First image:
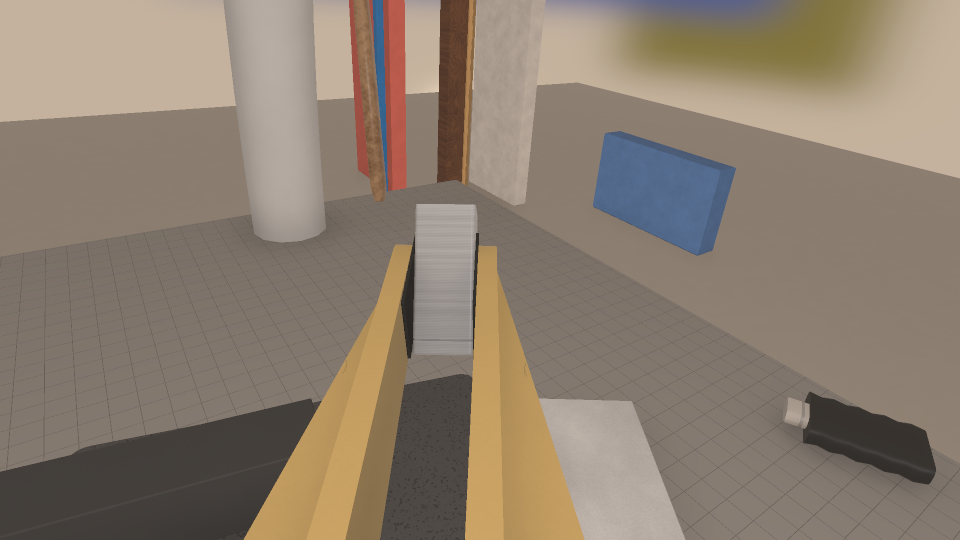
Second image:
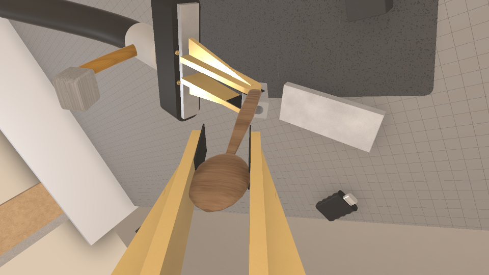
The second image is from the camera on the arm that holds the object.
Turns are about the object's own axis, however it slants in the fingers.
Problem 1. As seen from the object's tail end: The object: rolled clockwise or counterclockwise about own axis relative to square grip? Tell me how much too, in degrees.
0°
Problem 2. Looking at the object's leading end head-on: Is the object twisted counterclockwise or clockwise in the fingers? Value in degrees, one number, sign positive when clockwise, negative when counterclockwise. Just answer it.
0
